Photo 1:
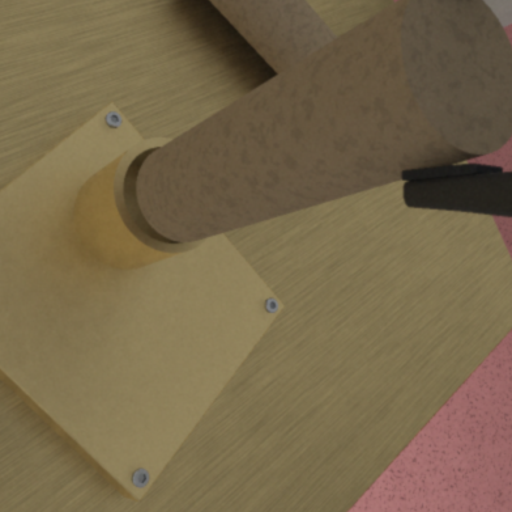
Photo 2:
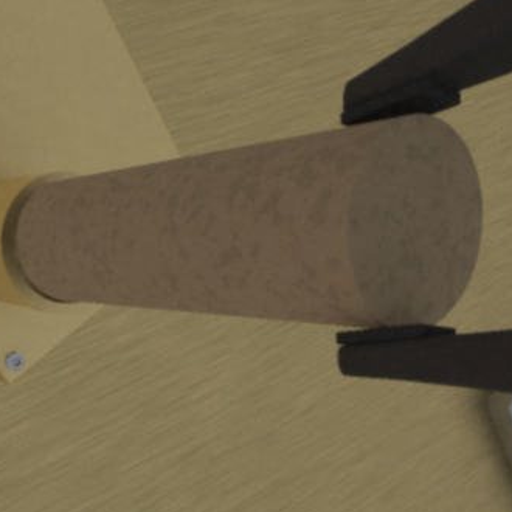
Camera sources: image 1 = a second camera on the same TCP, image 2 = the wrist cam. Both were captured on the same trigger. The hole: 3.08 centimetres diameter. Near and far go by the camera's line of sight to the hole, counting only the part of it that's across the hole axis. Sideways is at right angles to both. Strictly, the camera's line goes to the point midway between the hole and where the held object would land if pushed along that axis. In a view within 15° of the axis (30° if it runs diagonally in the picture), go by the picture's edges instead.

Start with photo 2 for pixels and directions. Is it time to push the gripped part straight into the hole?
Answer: Not yet. Tilt the gripped part's rear end 2 degrees toward the bottom of the picture and 2 degrees to the near side, pivoting on its tip. Shift the gripped part 0.09 cm toward the bottom of the picture and 0.16 cm to the far side. Then slide it straight in.
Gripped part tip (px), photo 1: (182, 193)
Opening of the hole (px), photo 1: (169, 194)
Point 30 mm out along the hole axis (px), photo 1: (220, 168)
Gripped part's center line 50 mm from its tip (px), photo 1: (276, 151)
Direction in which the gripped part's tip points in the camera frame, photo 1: [-0.54, 0.14, 0.83]
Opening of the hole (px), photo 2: (67, 244)
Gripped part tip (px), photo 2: (71, 241)
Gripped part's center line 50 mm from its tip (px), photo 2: (188, 236)
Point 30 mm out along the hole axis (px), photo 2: (124, 247)
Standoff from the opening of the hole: 0.53 cm
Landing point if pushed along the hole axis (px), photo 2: (62, 241)
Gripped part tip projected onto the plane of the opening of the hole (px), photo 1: (174, 197)
